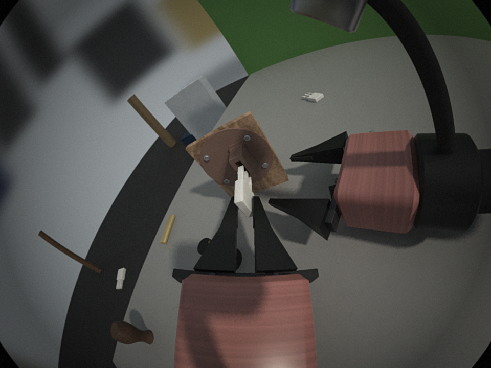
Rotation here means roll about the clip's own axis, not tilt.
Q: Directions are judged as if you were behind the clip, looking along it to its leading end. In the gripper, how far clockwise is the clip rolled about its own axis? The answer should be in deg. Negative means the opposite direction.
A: -27
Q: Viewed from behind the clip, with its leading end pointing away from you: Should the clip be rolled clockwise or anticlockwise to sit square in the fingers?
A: clockwise
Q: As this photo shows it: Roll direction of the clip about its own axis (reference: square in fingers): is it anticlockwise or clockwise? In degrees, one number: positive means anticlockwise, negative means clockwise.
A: 27
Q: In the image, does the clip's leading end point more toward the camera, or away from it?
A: away
